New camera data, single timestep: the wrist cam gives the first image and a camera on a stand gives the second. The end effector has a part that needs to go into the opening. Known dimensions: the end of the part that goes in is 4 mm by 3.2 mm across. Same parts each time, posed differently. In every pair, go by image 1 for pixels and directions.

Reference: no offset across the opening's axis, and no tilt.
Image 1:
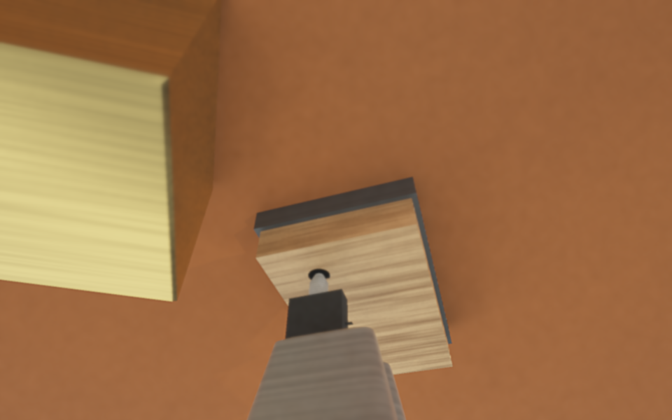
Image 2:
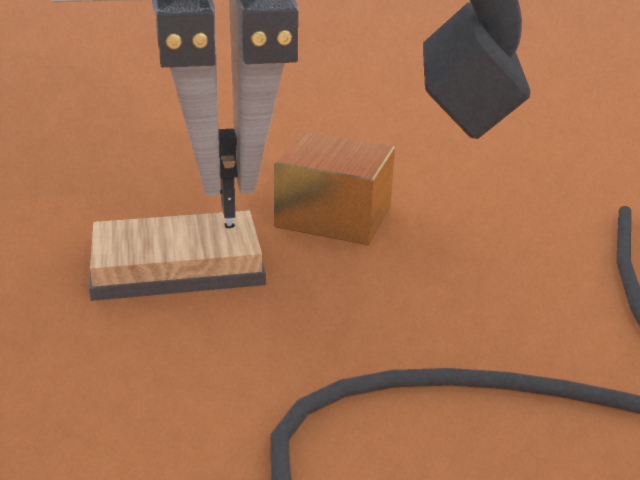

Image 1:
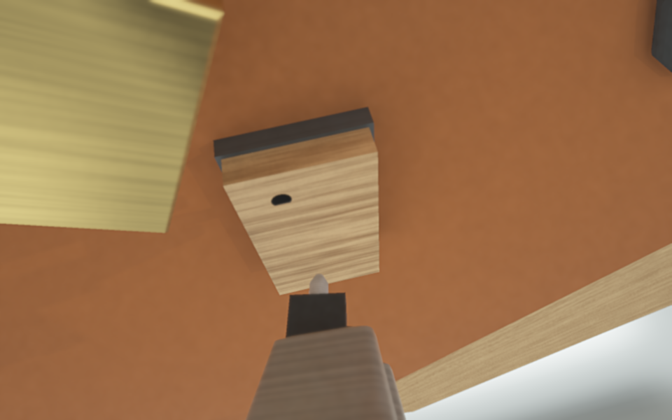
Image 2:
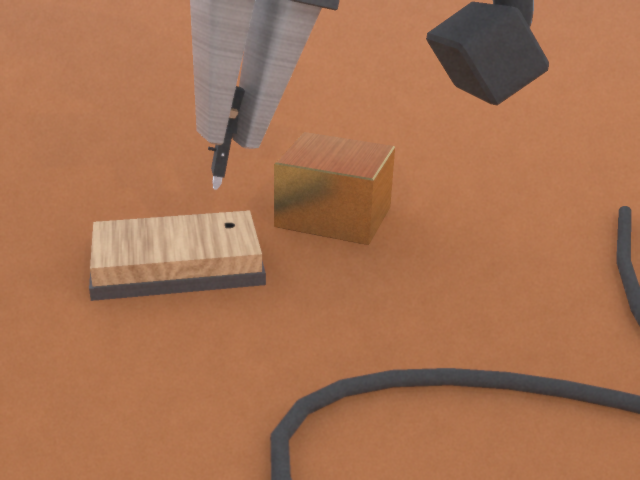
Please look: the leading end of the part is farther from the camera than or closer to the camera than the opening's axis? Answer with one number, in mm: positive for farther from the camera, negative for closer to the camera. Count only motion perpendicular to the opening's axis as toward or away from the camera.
5

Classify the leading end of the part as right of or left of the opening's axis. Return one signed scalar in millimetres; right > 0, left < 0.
5

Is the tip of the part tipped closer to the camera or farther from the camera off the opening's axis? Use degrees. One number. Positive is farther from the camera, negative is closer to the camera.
13

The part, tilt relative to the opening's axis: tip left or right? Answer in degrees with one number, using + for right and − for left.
11
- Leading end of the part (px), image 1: (319, 276)

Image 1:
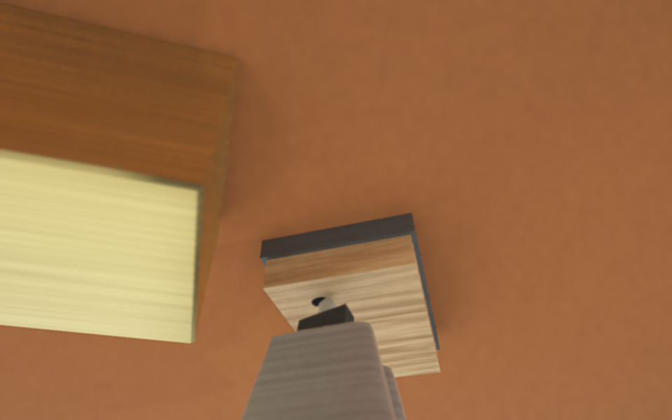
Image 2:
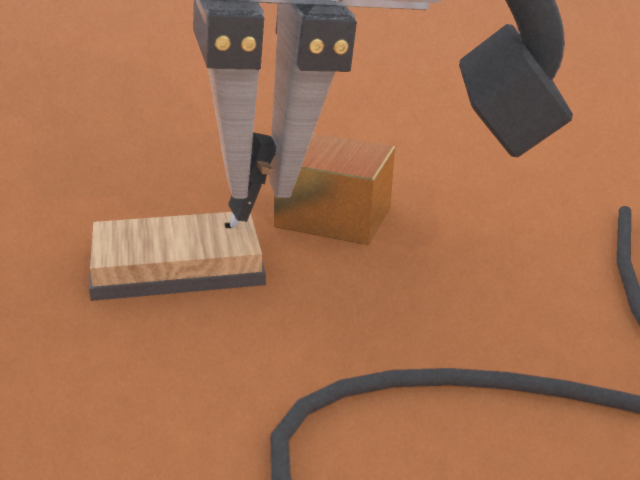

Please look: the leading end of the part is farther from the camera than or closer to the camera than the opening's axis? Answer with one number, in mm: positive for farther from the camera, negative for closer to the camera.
-2

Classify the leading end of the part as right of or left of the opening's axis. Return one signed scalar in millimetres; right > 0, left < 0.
2

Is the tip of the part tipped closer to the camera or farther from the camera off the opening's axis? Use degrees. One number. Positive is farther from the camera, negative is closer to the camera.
20

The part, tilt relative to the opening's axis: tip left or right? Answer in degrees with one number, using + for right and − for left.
4
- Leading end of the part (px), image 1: (328, 300)
